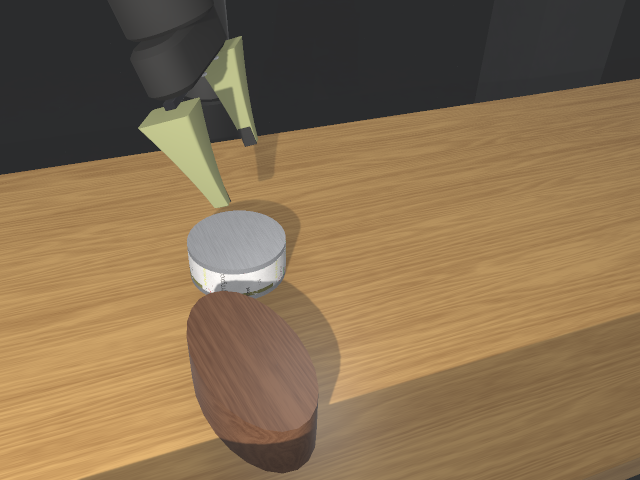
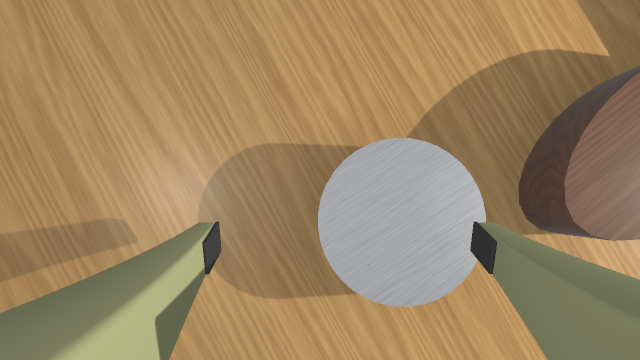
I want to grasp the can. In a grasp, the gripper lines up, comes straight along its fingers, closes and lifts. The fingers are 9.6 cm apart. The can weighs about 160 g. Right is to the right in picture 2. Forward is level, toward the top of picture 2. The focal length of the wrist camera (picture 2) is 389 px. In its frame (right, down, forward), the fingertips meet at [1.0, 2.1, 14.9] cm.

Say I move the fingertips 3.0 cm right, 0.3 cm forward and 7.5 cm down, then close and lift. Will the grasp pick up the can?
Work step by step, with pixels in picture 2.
Open fingertips: [305, 220] and [472, 220]
Their height above the table: 0.8 cm
Way in: clear.
The fingers overlap it by 3.1 cm from their tips.
Width at the pads: 8.4 cm
Once gripped, the pads press on it head-on.
Weight: about 160 g
Center of mass: [395, 219]
The pads can hold that.
Answer: Yes.
